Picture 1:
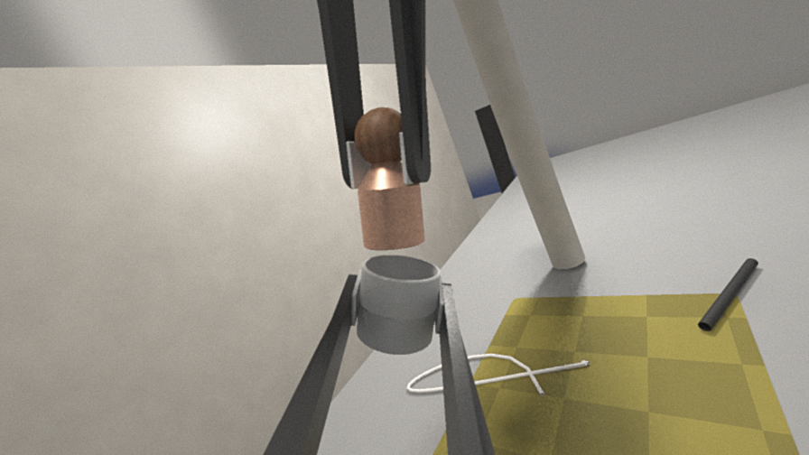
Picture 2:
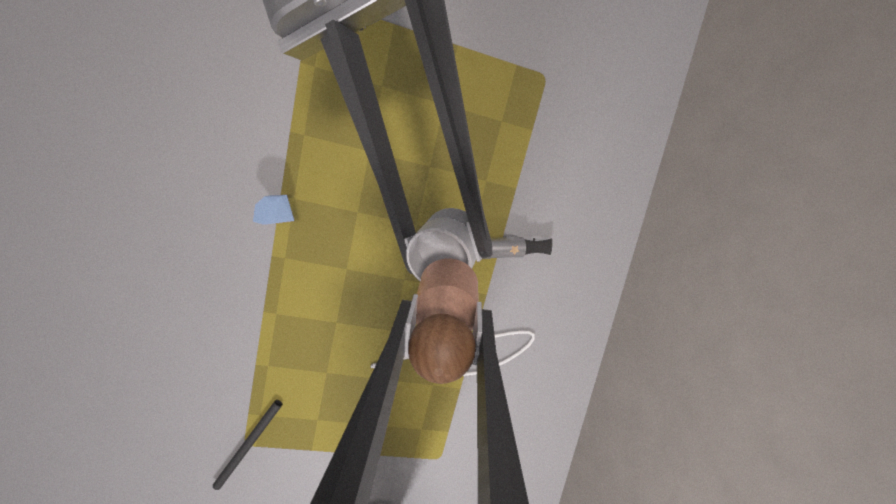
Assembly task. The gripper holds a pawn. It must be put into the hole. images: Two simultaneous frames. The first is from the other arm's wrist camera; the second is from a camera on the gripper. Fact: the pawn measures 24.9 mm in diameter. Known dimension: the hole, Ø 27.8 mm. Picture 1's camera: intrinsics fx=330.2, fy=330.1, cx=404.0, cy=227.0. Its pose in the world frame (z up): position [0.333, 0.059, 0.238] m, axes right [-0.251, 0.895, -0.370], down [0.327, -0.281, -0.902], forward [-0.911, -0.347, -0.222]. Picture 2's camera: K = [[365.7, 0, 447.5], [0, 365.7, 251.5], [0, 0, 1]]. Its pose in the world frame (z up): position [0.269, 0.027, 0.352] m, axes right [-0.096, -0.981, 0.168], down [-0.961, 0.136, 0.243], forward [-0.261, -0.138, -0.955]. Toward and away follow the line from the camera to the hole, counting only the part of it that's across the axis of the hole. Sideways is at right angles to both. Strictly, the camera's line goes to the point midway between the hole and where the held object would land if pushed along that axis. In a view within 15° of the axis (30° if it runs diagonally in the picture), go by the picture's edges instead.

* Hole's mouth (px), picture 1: (401, 266)
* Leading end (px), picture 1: (394, 243)
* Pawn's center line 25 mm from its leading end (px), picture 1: (388, 181)
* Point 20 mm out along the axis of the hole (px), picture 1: (407, 215)
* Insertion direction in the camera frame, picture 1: [-0.11, 0.97, 0.21]
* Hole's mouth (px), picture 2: (437, 260)
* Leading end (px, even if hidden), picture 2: (449, 283)
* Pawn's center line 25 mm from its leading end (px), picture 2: (445, 317)
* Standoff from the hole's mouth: 6.2 mm
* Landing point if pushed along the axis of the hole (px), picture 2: (452, 276)
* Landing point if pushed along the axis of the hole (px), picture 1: (392, 258)

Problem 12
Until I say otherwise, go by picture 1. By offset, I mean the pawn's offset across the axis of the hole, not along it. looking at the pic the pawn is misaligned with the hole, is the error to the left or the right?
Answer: to the left

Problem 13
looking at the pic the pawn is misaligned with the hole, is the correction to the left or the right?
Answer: to the right

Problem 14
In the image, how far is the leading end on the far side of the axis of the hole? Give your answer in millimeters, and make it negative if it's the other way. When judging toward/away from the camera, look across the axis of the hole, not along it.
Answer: 9.3

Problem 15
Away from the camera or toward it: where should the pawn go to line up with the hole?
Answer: Toward it

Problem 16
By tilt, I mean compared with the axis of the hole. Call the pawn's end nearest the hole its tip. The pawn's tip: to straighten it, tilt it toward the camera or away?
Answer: Away, by 3.7°.

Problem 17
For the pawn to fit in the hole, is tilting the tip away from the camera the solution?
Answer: Yes

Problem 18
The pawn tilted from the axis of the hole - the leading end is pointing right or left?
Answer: Right

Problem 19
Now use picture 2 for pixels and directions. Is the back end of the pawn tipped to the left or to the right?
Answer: right

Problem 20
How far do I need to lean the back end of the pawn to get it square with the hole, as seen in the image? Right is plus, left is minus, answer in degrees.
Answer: -10.3°
